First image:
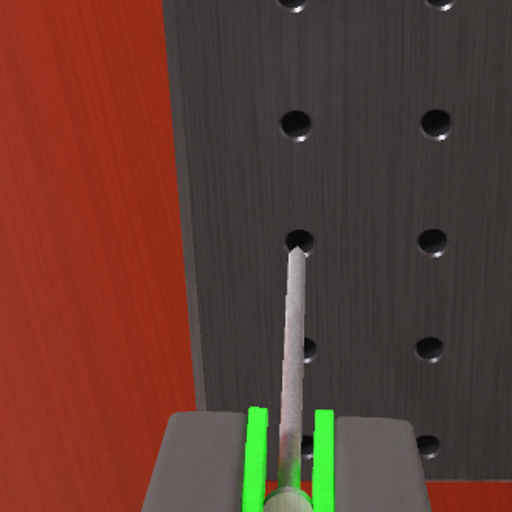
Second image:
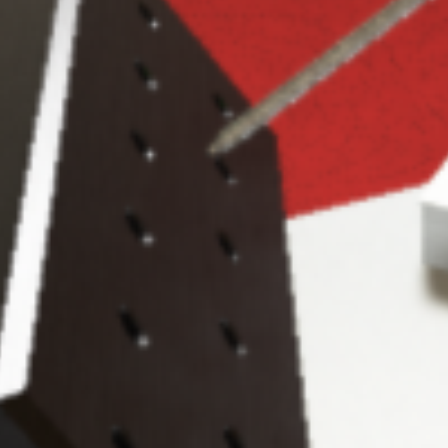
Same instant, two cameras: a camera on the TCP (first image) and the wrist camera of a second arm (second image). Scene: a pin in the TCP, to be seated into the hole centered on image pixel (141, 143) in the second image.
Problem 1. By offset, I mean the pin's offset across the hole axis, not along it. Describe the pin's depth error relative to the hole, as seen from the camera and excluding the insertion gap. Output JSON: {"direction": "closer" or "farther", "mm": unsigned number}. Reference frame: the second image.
{"direction": "closer", "mm": 9.8}
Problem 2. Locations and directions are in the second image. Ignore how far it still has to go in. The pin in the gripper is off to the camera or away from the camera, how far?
To the camera, 9.8 mm.
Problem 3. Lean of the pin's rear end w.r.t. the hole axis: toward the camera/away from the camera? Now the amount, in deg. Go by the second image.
11.1° away
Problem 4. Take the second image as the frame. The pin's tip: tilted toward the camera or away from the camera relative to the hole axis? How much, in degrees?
11.1° toward
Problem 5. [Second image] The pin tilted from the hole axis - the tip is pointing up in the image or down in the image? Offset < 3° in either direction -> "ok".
Down
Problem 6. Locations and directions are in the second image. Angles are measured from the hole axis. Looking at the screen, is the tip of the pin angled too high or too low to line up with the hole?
Too low
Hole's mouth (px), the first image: (296, 126)
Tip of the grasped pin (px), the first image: (297, 247)
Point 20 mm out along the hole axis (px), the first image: (290, 221)
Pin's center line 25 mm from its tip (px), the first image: (294, 339)
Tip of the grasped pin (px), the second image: (205, 155)
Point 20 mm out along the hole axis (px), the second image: (289, 45)
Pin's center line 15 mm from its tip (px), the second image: (322, 66)
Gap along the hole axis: 8.5 mm
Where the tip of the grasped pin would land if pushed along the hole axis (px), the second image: (139, 199)
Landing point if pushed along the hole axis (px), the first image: (299, 207)
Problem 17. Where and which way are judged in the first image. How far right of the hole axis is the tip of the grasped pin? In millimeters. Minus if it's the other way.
1.0
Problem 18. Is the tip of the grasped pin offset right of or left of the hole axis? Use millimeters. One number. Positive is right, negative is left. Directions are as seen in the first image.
1.0
